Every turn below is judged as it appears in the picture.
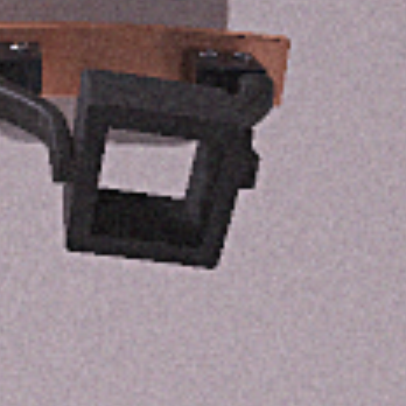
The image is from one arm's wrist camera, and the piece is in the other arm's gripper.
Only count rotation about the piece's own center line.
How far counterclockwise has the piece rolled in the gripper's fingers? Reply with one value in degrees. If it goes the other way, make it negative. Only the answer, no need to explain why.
-5.7
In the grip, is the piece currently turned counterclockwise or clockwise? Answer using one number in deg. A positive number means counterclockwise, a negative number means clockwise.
-5.7
